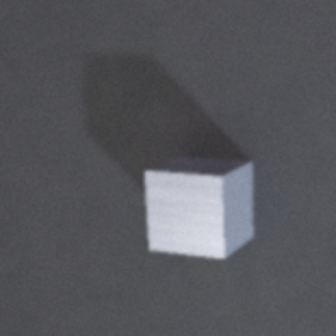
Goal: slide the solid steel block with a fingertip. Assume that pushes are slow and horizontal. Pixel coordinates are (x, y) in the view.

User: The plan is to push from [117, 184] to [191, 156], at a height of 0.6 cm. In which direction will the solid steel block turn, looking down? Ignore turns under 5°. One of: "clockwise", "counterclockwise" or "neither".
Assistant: clockwise
